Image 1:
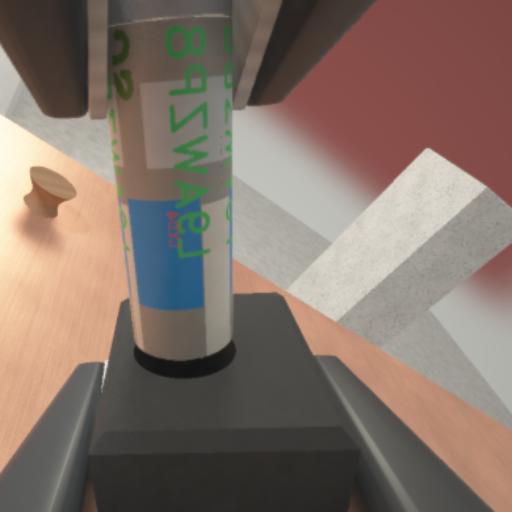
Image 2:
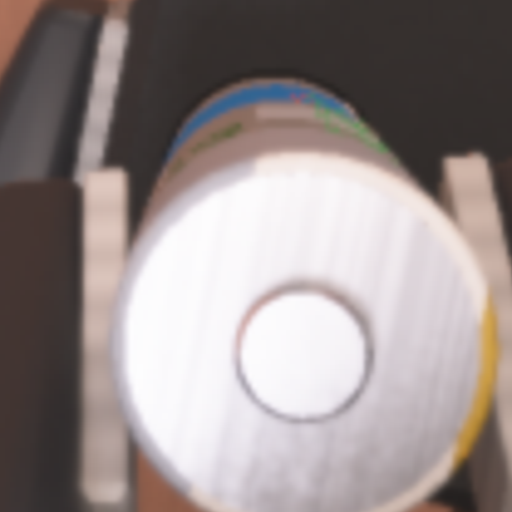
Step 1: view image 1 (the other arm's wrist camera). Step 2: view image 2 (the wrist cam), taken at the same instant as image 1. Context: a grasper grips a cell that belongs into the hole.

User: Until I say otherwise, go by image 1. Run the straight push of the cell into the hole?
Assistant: Yes. It's lined up and straight, so push it straight in.
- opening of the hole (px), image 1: (184, 348)
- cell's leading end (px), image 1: (183, 334)
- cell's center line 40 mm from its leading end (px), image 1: (163, 7)
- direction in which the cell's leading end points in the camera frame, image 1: [0.08, 0.88, 0.47]
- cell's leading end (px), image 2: (273, 186)
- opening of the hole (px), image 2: (273, 183)
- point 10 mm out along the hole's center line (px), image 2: (281, 202)
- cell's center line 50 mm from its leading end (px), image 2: (302, 348)
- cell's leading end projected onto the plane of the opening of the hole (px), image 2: (271, 182)
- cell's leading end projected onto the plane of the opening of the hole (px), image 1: (183, 348)
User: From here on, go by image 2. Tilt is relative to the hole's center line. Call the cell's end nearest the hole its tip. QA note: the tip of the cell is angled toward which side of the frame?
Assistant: Right
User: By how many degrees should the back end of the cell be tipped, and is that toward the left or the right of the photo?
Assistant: 2°, toward the right.
